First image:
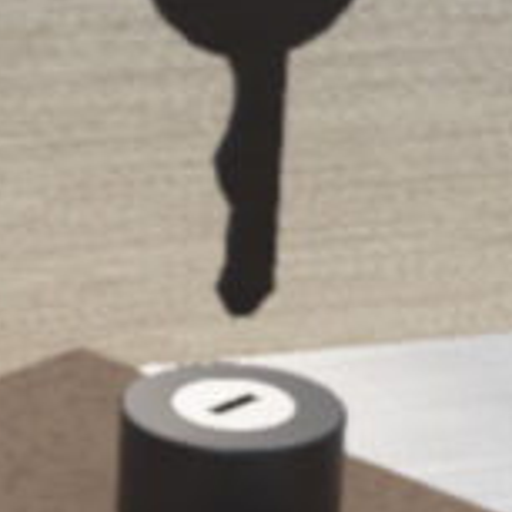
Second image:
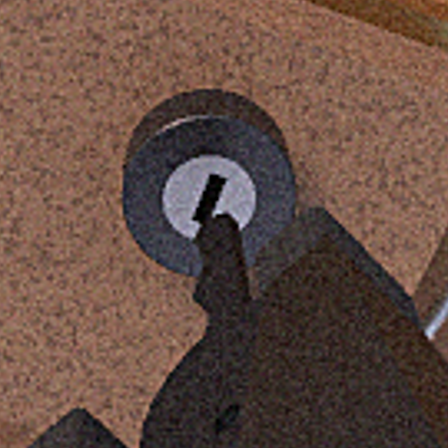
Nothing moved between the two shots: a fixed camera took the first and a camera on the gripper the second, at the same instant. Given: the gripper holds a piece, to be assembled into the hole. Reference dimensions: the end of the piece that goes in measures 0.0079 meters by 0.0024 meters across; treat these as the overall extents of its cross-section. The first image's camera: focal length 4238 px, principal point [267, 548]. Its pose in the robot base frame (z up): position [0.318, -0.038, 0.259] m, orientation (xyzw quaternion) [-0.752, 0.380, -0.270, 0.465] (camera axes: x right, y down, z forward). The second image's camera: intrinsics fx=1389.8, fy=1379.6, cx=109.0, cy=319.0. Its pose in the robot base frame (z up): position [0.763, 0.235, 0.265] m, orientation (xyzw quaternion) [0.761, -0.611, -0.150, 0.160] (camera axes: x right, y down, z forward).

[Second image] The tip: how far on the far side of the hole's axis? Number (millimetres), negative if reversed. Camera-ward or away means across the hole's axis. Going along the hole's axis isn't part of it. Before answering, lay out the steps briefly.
The second image: tip at [211, 226], hole at [209, 199]
The first image: tip at [238, 313], hole at [233, 404]
Let g be the gap along the axis, d the offset away from the second image's camera, and s the offset to the right in the second image
s ≈ -0.1 mm
In the second image it looks 3.9 mm out along the axis: 0.35 g + 0.94 d = 3.9
In the first image it looks 10.4 mm out along the axis: 0.92 g - 0.38 d - 0.1 s = 10.4
Solving: g = 11.3 mm, d = 0.0 mm
Answer: 0.0

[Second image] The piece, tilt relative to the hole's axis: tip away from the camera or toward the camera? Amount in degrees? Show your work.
Tip at [211, 226]
50 mm back along its center line: [235, 412]
If it were straight, that would be at [226, 391]
The difference has a component of 22.5 px away from the camera
At about 7.86 px/mm, that's 22.5 / 7.86 = 2.9 mm
Its back end leans asin(2.9 / 50) = 3° that way, so its tip points toward the camera
Answer: 3° toward

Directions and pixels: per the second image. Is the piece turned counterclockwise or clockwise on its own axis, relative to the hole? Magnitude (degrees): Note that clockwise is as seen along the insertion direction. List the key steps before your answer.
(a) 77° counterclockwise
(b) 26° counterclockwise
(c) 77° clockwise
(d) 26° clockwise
Across its tip, its midline runs from [205, 231] to [217, 221]
Matched to the hole, that would run from [208, 233] to [214, 219]
So it's rolled about 26° clockwise
Answer: d

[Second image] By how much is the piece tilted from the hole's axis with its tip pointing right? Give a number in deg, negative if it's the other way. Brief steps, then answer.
Tip at [211, 226]
50 mm back along its center line: [235, 412]
If it were straight, that would be at [226, 391]
The difference has a component of 7.0 px right
At about 9.05 px/mm, that's 7.0 / 9.05 = 0.8 mm
Its back end leans asin(0.8 / 50) = 1° that way, so its tip points left
Answer: -1
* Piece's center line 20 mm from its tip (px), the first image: [246, 152]
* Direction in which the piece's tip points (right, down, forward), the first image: [-0.05, 0.88, 0.47]
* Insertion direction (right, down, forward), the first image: [-0.05, 0.91, 0.42]
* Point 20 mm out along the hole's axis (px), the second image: [213, 249]
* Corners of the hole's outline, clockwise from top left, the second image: [210, 172], [227, 178], [207, 225], [191, 220]
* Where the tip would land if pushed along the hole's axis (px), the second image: [208, 199]
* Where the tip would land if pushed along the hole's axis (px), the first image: [233, 404]
